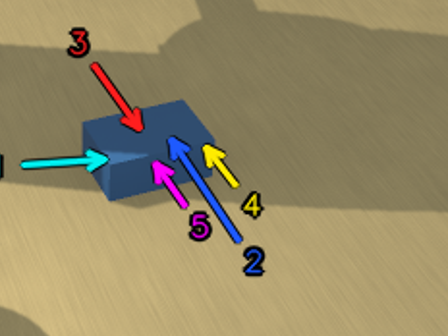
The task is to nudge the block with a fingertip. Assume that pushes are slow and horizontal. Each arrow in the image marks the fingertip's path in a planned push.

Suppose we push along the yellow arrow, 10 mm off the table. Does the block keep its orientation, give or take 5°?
No.
